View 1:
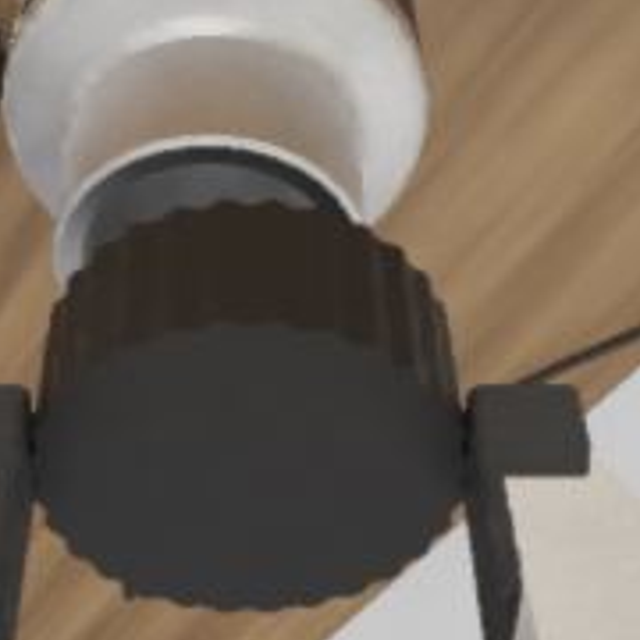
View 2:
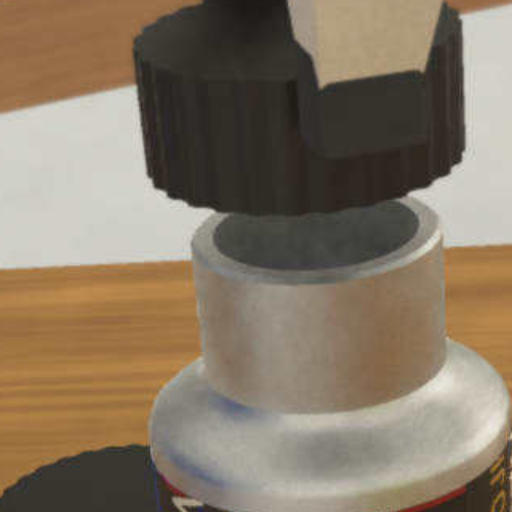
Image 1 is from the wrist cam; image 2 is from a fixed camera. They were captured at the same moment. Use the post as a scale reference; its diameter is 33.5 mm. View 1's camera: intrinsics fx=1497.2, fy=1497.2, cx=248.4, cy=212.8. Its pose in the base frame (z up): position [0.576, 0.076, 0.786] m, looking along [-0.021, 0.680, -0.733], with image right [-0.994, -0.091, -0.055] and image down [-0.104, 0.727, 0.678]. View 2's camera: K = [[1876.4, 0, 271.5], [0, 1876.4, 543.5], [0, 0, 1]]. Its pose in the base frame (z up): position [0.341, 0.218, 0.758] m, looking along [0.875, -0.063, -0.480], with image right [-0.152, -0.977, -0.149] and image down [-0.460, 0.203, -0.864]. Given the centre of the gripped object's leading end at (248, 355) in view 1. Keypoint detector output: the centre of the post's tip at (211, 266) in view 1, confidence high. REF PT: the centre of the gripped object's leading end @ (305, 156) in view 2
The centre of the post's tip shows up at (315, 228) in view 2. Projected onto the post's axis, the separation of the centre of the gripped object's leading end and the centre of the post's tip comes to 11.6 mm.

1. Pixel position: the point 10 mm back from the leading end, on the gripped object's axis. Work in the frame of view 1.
(248, 430)
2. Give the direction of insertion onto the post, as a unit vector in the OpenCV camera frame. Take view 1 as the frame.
[0.00, -0.64, 0.77]
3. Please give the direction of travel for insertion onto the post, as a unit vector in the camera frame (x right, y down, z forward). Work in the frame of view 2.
[0.08, 0.85, 0.52]
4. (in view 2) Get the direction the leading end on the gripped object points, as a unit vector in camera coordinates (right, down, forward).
[0.08, 0.85, 0.52]
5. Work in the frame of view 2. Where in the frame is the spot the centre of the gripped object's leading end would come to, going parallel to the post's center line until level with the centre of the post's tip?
(311, 241)
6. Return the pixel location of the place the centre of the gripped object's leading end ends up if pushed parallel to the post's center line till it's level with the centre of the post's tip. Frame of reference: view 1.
(248, 278)
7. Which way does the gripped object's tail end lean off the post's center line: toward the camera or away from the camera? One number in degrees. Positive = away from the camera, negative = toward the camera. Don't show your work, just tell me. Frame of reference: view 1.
0.0
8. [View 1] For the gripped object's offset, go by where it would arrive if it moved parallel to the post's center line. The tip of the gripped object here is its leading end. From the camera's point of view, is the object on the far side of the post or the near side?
The far side
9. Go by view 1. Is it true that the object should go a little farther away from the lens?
No
